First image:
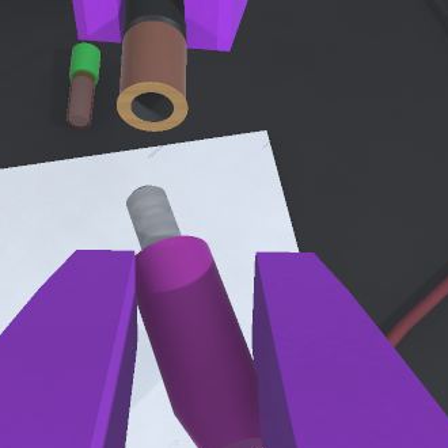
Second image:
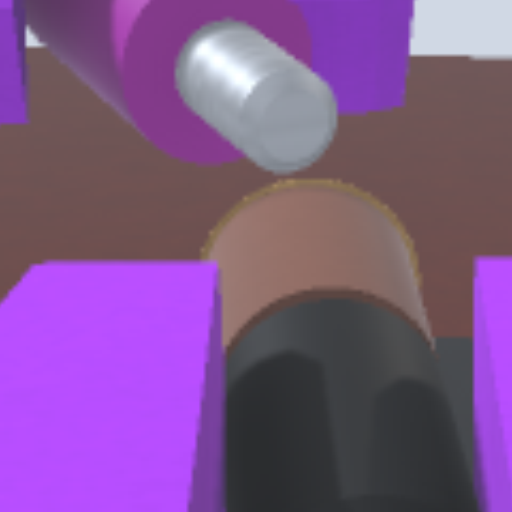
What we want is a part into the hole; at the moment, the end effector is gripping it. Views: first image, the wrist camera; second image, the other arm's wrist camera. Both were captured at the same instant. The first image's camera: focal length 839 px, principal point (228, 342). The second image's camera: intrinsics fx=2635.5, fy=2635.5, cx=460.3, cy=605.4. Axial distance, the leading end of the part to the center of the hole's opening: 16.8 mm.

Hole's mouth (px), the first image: (152, 107)
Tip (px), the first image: (144, 194)
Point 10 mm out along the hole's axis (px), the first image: (150, 162)
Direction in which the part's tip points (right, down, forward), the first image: [-0.32, -0.86, 0.40]
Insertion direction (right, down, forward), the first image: [-0.01, -0.90, 0.44]
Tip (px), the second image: (294, 125)
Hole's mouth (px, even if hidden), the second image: (308, 284)
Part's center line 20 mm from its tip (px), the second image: (162, 22)
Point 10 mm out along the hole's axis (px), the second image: (294, 207)
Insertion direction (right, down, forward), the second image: [0.12, 0.49, -0.87]
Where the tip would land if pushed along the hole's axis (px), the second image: (319, 246)
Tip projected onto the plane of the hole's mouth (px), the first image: (148, 98)
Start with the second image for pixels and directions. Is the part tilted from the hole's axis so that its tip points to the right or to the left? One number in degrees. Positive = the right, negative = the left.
18
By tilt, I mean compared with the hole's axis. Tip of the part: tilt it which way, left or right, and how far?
18° to the left
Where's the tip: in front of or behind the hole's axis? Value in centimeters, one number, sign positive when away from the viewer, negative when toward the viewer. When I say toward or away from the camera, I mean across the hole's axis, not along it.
-0.18
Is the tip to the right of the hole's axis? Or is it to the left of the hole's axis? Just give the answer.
Right
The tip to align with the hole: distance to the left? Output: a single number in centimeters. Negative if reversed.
0.08
